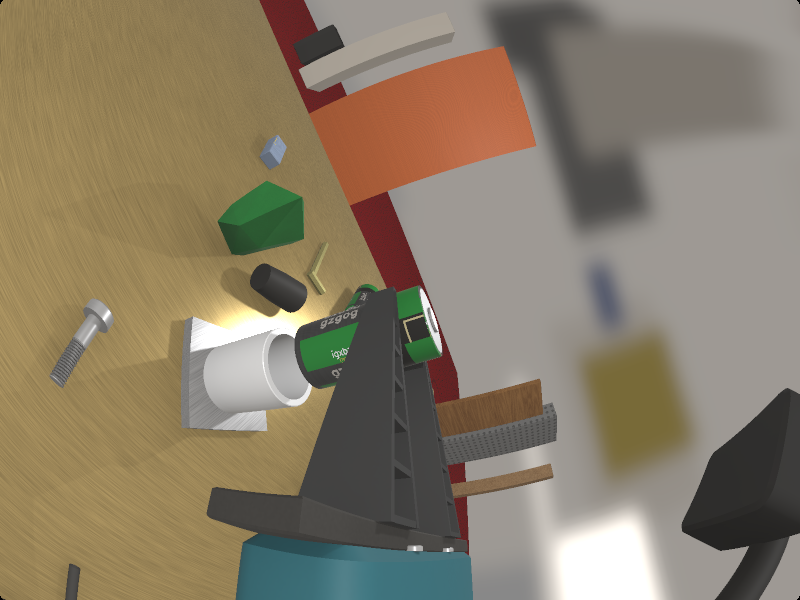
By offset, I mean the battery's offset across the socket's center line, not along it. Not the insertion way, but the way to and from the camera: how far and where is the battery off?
4.9 mm too far from the camera

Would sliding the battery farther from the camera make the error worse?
Yes

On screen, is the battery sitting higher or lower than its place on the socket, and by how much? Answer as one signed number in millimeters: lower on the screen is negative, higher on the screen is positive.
+2.2 mm

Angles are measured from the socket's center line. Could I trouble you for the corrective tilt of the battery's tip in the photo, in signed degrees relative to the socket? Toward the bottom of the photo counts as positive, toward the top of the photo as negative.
-3°

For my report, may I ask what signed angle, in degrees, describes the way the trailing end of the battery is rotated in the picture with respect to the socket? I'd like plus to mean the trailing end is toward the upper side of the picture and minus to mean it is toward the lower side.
+3°

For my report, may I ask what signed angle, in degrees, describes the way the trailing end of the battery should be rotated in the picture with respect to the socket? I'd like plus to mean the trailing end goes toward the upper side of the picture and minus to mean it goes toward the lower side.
-3°

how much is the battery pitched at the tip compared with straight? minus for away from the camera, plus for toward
+2°

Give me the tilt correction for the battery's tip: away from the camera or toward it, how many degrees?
Away from the camera, 2°

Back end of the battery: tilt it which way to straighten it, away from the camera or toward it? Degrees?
Toward the camera, 2°
